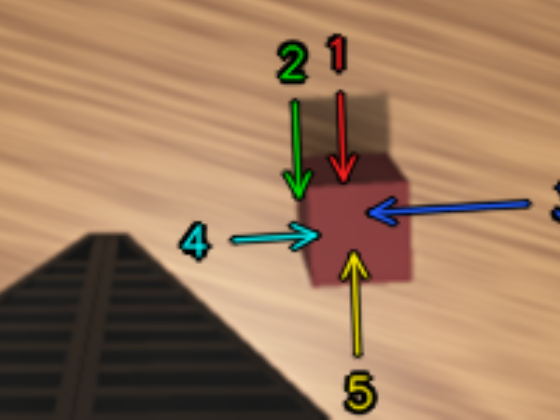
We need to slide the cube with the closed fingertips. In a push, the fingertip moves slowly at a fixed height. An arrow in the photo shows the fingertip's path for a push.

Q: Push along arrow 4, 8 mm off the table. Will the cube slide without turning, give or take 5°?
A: No.
